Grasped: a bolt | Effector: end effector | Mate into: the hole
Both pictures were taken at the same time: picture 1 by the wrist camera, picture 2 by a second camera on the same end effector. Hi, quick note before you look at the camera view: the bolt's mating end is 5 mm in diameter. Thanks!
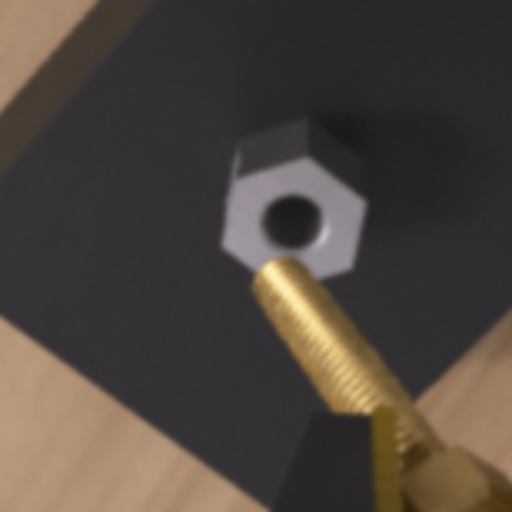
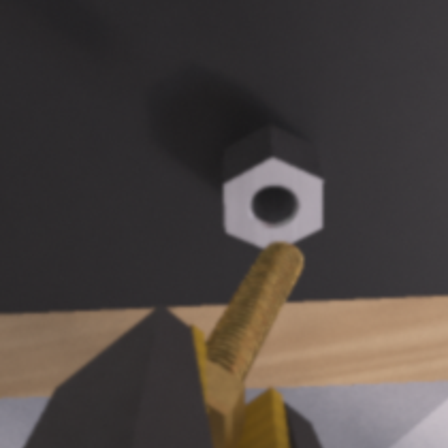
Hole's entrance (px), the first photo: (293, 224)
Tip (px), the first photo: (281, 281)
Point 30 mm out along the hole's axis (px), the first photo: (287, 437)
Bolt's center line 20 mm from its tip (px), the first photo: (373, 408)
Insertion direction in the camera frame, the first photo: [0.03, -0.31, 0.95]
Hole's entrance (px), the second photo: (273, 206)
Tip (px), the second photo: (281, 260)
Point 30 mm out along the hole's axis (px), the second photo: (290, 377)
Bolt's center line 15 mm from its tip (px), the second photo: (249, 316)
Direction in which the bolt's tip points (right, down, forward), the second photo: [0.28, -0.42, 0.86]
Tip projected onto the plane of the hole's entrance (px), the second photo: (276, 212)
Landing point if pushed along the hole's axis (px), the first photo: (284, 222)
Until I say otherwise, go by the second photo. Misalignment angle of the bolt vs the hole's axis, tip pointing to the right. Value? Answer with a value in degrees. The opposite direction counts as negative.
15
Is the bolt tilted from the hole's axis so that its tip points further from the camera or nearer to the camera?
Further
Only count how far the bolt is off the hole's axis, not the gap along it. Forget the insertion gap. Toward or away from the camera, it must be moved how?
Toward the camera
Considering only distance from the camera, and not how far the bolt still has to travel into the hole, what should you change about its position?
Move it closer to the camera
